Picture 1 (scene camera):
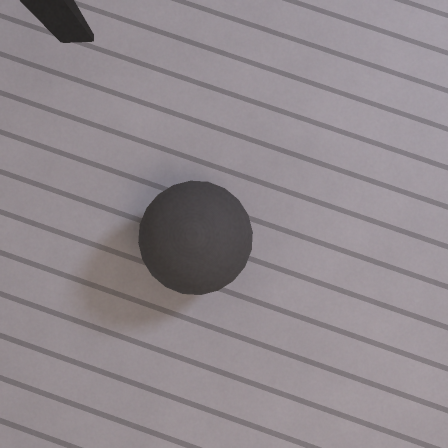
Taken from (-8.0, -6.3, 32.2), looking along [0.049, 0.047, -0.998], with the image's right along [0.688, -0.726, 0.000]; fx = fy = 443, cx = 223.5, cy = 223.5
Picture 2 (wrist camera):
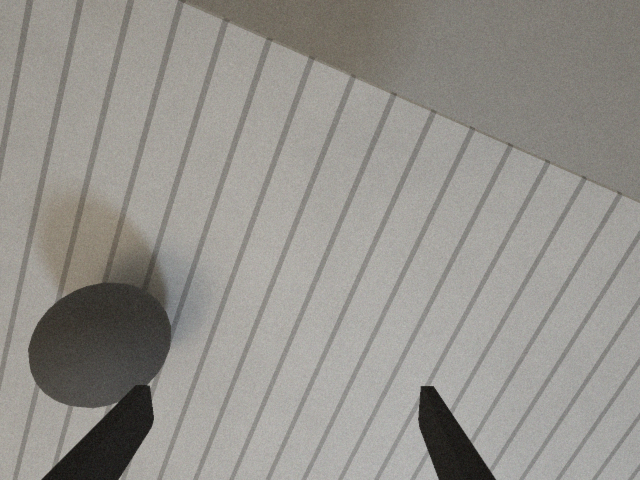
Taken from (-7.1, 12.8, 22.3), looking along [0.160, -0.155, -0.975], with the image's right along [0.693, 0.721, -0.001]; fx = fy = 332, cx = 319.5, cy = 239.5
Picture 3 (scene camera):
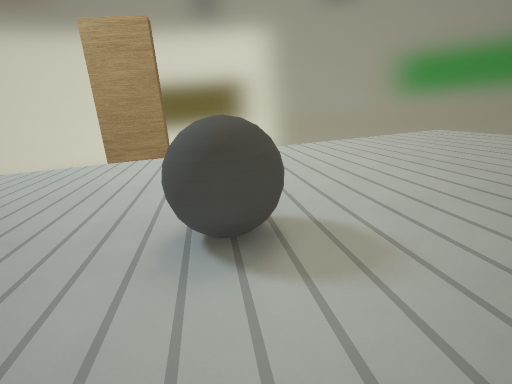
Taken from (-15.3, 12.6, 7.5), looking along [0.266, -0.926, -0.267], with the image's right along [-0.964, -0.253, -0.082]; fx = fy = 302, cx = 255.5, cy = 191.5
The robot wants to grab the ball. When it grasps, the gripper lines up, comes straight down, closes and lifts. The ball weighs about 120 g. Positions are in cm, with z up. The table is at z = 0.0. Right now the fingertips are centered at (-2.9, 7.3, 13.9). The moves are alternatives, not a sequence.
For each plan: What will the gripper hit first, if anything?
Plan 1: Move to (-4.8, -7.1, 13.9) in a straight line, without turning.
Nothing
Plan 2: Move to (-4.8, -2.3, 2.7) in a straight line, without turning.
The ball
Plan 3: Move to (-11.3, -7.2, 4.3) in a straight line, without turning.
The ball
